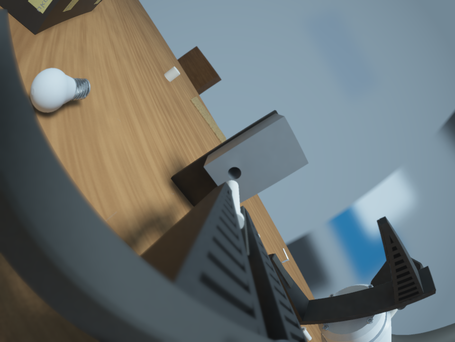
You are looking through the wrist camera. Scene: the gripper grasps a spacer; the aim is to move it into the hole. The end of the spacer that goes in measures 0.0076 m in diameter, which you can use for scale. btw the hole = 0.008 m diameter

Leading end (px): (231, 186)
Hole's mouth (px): (234, 173)
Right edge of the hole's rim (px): (241, 173)
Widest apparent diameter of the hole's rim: 13 px
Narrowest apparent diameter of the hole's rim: 12 px
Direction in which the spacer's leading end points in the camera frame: [0.02, -0.36, 0.93]
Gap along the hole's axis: 9.8 mm
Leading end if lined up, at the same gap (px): (234, 180)
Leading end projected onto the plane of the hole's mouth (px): (231, 179)
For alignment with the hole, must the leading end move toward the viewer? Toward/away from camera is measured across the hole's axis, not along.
Yes
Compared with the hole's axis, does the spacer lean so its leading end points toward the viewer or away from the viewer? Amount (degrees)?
Hard to tell from this view: somewhere between 36° toward and 12° away. A closer look or another angle would help.
